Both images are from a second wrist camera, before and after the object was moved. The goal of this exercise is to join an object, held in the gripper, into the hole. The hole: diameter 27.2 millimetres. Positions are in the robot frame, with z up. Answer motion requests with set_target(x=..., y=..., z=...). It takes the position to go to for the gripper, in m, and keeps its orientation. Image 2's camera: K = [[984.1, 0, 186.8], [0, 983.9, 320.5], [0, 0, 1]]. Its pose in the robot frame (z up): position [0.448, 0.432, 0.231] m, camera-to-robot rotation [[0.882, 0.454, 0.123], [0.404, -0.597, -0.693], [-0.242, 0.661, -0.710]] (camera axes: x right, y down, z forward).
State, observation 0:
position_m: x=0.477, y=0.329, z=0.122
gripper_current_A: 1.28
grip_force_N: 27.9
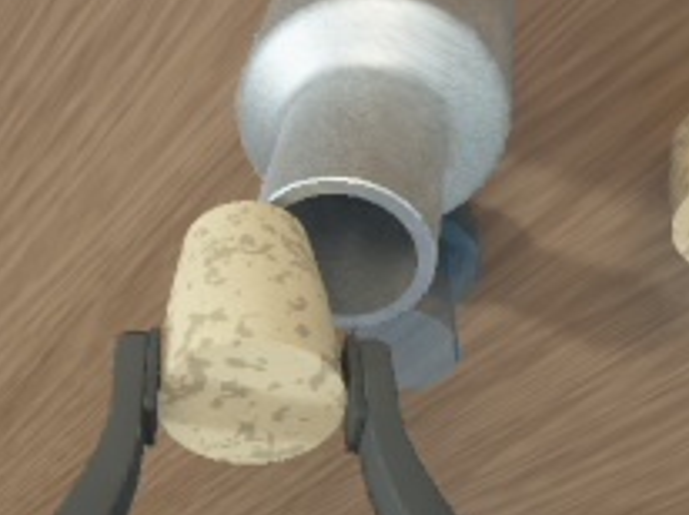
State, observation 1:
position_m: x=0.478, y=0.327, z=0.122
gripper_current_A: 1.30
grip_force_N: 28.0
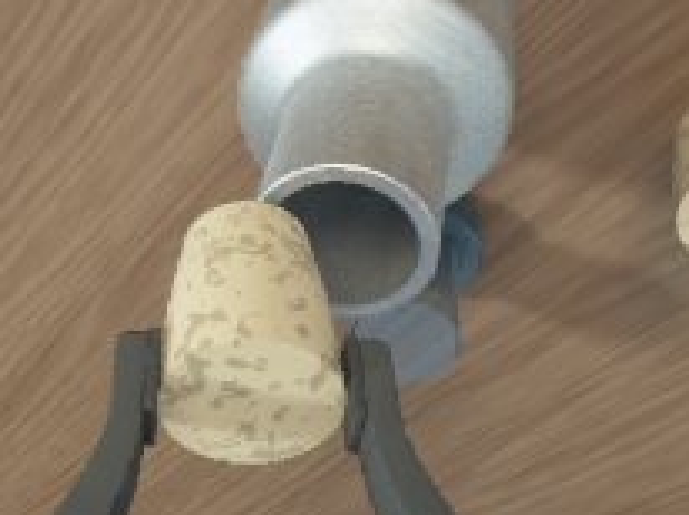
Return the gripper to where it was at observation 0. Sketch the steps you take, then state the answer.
Now at x=0.478, y=0.327, z=0.122
Move by x=-0.001, y=0.002, z=0.000
x: 0.478 - 0.001 = 0.477
y: 0.327 + 0.002 = 0.329
z: 0.122 + 0.000 = 0.122
Answer: set_target(x=0.477, y=0.329, z=0.122)

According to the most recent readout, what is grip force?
28.0 N
